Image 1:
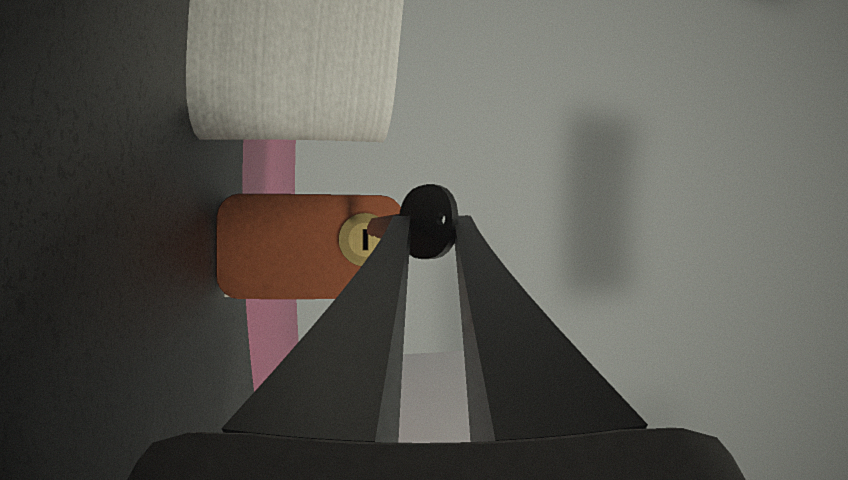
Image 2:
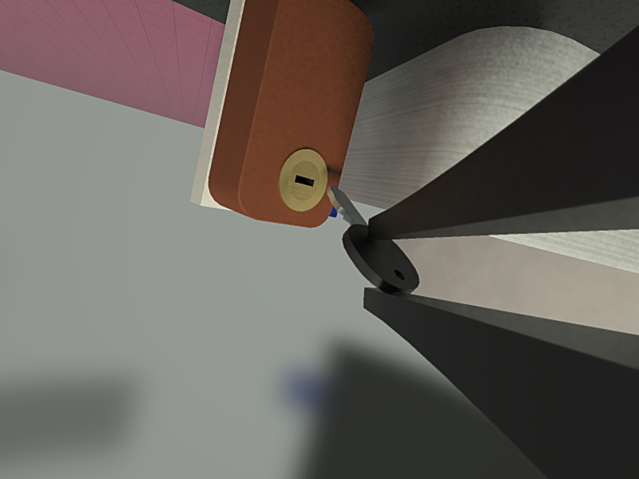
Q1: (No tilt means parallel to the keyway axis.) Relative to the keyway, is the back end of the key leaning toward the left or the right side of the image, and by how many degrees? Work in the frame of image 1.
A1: Toward the right side, 32 degrees
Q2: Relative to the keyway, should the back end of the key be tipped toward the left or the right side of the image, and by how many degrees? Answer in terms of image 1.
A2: Toward the left side, 32 degrees
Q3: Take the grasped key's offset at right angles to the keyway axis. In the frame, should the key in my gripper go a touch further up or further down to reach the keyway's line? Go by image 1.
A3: down
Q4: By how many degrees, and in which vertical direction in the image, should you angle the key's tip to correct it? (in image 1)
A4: 2° up
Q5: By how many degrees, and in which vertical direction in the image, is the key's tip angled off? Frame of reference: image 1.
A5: 2° down
